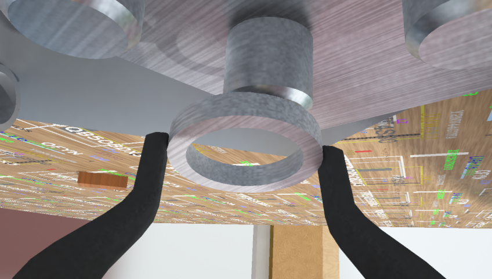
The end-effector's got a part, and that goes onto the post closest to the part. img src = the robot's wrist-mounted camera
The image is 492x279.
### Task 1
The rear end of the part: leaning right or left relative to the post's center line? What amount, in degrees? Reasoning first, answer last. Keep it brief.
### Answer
Leading end at (245, 138)
10 mm back along its center line: (244, 172)
If it were straight, that would be at (243, 175)
The difference has a component of 1.0 px right
At about 3.89 px/mm, that's 1.0 / 3.89 = 0.3 mm
Its rear end leans asin(0.3 / 10) = 2° that way, so its leading end points left
So: right, 2 deg
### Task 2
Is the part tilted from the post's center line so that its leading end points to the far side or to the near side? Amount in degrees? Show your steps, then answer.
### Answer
If it were straight, the part would be seen about 73° from end-on
It's seen about 58° from end-on
Its rear end leans 73 - 58 = 15° to the near side, so its leading end points to the far side
So: far side, 15 deg
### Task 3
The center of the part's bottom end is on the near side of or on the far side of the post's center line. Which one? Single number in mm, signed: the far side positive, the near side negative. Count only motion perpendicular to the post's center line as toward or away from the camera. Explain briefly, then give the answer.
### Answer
Leading end at (245, 138), post at (267, 111)
Gap along the axis ≈ 5.3 mm
Pushed straight on, it lands at (246, 120)
Its miss has a component of 9.6 px to the far side
Scale that way ≈ 1.34 px/mm
Offset = 9.6 / 1.34 = 7.2 mm
So: 7.2
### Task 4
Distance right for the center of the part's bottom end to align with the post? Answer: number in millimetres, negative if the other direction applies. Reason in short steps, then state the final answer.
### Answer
Leading end at (245, 138), post at (267, 111)
Gap along the axis ≈ 5.3 mm
Pushed straight on, it lands at (246, 120)
Its miss has a component of 20.2 px left
Scale that way ≈ 3.81 px/mm
Offset = 20.2 / 3.81 = 5.3 mm
So: 5.3
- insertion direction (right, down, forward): [0.05, -0.96, 0.29]
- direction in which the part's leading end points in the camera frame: [0.03, -0.85, 0.53]
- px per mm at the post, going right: 4.0
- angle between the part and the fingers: 10 deg
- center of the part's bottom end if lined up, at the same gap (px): (266, 131)
